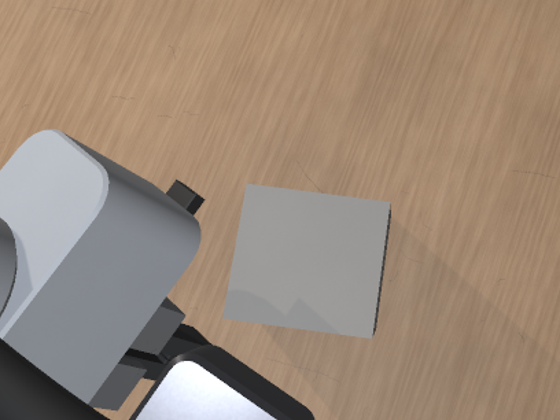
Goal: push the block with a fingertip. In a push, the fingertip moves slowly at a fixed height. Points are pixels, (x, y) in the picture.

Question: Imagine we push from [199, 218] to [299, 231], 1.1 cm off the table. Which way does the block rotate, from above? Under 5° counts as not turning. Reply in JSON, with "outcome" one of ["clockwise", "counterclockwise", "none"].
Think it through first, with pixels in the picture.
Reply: In the picture, it goes mostly right.
The center of mass is at [315, 261]. Projected to the push's height, it's at [319, 263].
The push's line passes above the center of mass.
Pushing right, above the center of mass, turns it clockwise.
Answer: {"outcome": "clockwise"}
